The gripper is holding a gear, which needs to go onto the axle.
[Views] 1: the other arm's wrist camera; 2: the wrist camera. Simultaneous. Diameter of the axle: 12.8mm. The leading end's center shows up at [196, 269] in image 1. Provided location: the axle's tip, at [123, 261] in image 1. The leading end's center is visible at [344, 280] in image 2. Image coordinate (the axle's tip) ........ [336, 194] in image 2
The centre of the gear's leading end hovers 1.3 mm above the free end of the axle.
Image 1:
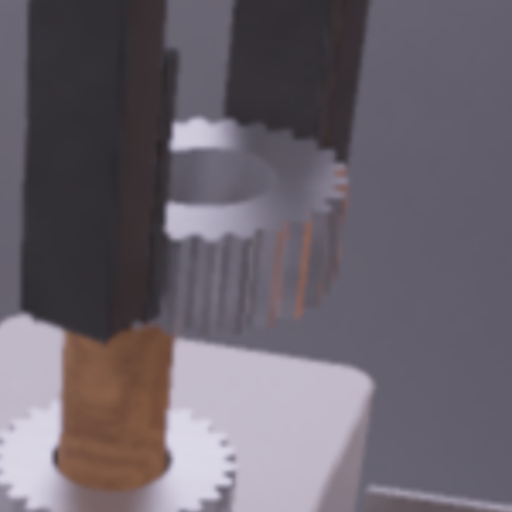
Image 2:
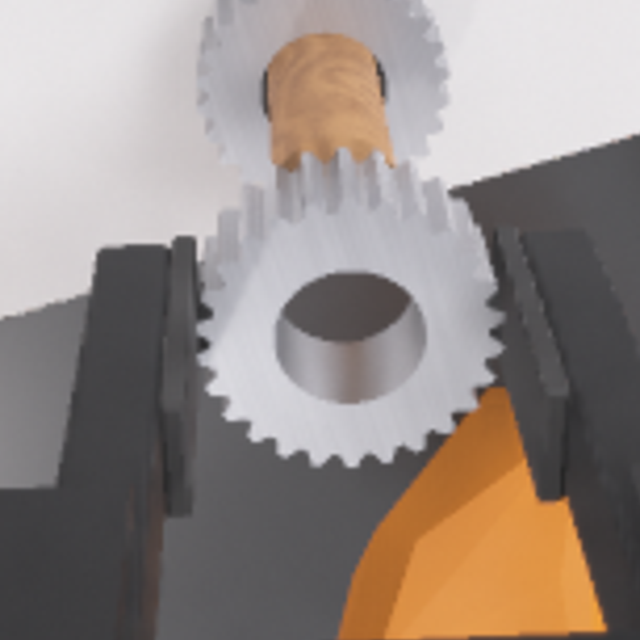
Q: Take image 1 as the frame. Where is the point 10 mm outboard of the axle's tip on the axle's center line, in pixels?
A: [128, 179]

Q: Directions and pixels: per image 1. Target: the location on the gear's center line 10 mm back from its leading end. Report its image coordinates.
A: [203, 186]

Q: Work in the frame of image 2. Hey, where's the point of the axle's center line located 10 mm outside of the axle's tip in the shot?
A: [342, 241]

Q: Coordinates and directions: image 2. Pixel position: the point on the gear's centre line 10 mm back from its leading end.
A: [349, 332]

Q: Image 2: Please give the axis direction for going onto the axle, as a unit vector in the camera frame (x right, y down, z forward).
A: [-0.05, -0.42, 0.90]

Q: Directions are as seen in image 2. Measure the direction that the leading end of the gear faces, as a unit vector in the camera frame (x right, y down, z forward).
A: [-0.04, -0.42, 0.90]

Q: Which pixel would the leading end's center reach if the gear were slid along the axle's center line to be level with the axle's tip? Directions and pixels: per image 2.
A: [343, 274]

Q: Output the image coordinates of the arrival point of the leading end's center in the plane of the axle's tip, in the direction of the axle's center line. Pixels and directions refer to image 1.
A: [195, 280]

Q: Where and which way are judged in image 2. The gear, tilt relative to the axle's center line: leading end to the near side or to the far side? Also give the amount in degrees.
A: 0°

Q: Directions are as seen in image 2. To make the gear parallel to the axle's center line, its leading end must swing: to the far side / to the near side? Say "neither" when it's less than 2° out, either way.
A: neither

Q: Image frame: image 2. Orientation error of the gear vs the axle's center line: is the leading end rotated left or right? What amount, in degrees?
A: 0°

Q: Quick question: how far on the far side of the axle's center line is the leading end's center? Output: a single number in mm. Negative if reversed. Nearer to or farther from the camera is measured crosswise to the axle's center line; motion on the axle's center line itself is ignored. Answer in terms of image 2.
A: +9

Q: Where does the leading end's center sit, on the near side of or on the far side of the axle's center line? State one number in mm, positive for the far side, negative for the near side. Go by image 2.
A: +9
